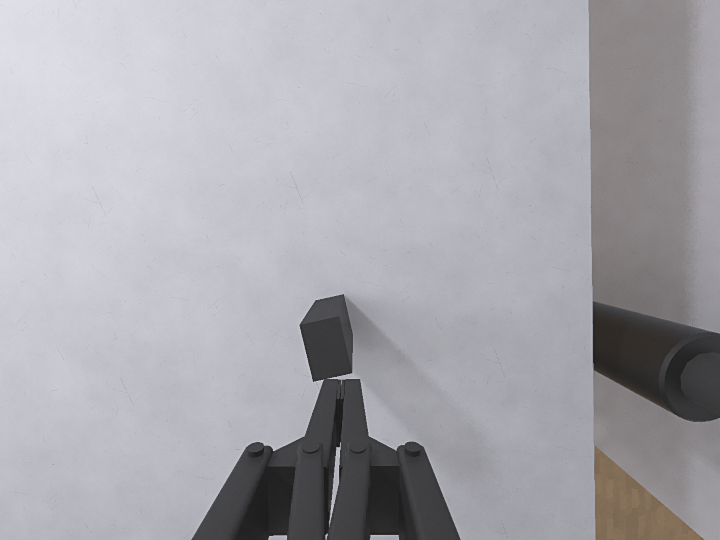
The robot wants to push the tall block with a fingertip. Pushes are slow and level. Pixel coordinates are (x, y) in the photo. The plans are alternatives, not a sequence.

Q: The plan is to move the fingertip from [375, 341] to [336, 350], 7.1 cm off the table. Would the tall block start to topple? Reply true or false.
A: true

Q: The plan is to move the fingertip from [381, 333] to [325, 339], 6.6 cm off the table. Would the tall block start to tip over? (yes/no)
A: yes

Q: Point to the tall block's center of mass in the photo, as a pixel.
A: [330, 330]

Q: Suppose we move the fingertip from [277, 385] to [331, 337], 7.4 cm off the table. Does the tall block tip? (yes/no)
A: yes

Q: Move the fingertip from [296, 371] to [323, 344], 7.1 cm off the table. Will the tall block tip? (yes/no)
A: yes
